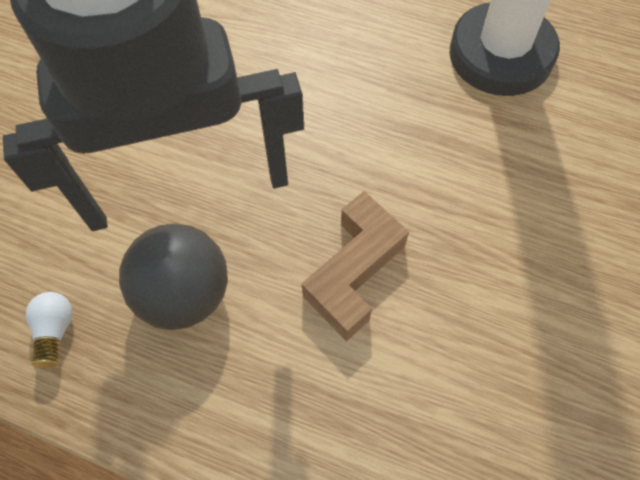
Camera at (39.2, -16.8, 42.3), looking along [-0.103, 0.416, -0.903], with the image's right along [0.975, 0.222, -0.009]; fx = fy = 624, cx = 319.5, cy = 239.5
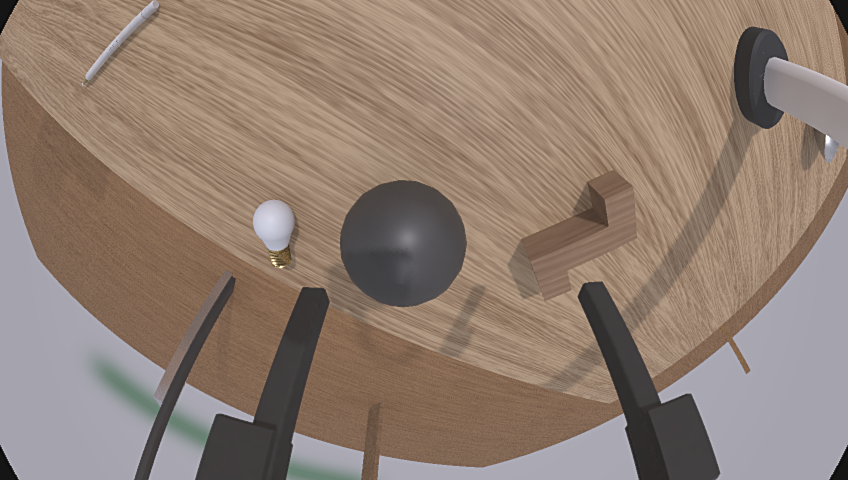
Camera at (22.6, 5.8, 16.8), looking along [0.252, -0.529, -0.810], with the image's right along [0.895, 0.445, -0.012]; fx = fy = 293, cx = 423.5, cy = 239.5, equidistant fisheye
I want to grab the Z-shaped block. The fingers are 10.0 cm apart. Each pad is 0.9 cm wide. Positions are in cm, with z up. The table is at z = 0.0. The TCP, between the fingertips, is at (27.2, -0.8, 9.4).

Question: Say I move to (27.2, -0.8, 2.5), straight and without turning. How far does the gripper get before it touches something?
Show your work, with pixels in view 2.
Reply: Path of the gripper's tip: (458, 296) to (448, 205)
Height above the table: 9.4 cm to 2.5 cm
After 3.8 cm, a finger hits the ball at (348, 244).
Answer: About 3.8 cm

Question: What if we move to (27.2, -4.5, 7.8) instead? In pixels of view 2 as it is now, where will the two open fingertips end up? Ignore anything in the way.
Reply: (319, 315) and (517, 315)

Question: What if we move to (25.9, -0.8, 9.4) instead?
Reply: (296, 283) and (558, 281)

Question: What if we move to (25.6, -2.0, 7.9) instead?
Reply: (297, 275) and (526, 273)

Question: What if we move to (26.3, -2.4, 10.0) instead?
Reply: (294, 321) and (543, 321)

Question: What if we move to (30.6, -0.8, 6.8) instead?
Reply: (409, 279) and (600, 272)

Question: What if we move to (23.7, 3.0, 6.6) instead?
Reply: (289, 148) and (552, 142)

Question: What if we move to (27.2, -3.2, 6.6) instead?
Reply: (330, 284) and (527, 282)
